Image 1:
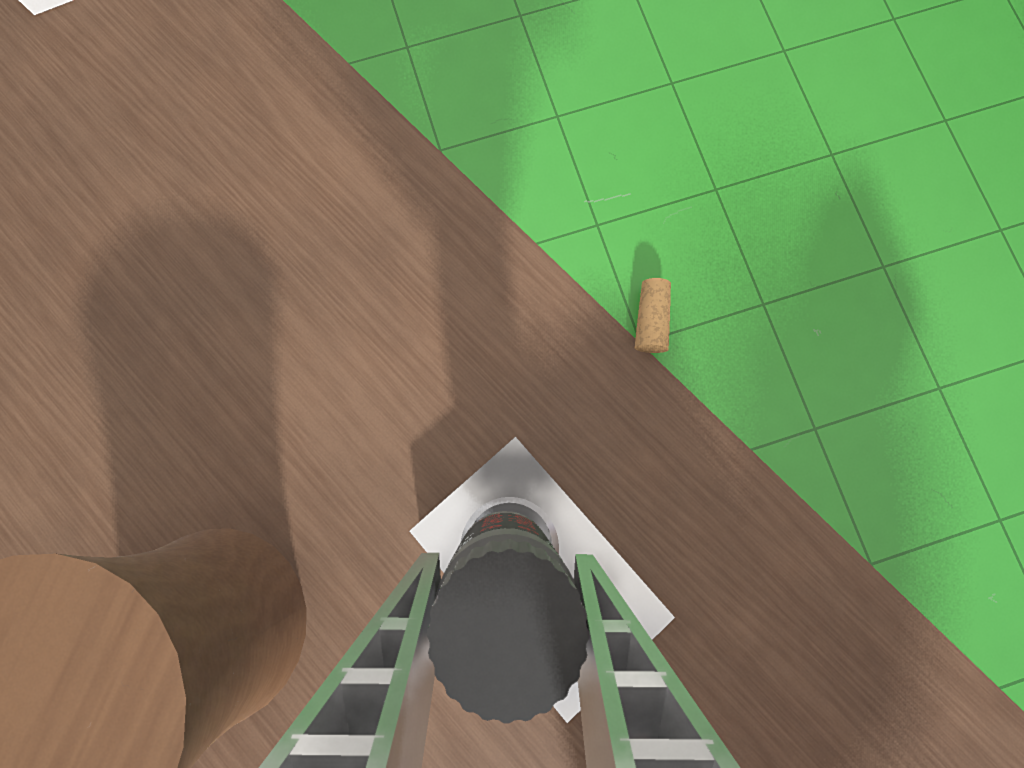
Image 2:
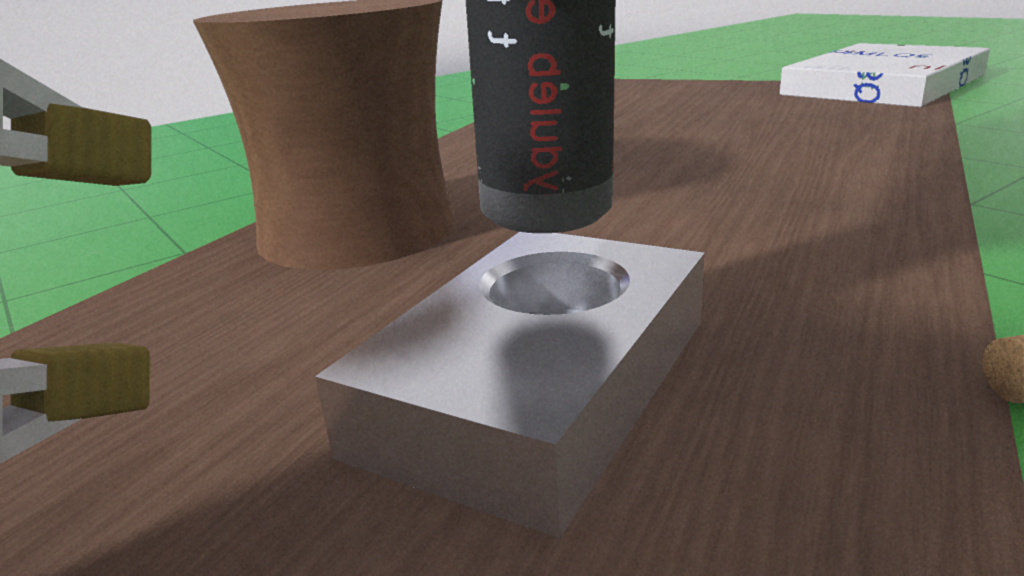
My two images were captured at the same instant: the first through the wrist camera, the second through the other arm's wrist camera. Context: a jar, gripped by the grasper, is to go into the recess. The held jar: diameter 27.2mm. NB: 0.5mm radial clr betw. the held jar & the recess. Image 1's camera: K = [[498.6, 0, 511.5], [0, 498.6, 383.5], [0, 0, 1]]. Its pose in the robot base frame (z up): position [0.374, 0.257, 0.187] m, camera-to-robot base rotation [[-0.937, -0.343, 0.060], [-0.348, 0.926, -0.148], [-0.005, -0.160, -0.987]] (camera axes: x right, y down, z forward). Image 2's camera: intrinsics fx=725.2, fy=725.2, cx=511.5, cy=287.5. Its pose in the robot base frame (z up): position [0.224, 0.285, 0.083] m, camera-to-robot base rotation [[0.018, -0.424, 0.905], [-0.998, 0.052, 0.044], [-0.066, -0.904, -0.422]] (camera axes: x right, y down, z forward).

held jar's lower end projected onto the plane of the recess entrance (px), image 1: (505,549)
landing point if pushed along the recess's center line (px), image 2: (549,278)
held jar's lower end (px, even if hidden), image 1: (504,557)
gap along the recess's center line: 15.1 mm
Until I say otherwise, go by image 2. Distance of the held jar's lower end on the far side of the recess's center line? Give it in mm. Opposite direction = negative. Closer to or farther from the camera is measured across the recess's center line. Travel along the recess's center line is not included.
+1.0
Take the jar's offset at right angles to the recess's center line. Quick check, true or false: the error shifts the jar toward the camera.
False
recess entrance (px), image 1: (509,547)
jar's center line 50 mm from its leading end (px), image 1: (506,601)
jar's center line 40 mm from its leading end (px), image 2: (540,6)
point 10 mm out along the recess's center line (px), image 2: (552,236)
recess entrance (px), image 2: (554,280)
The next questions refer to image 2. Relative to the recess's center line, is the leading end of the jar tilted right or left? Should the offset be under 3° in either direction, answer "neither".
neither
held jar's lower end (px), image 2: (546,212)
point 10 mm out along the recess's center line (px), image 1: (509,552)
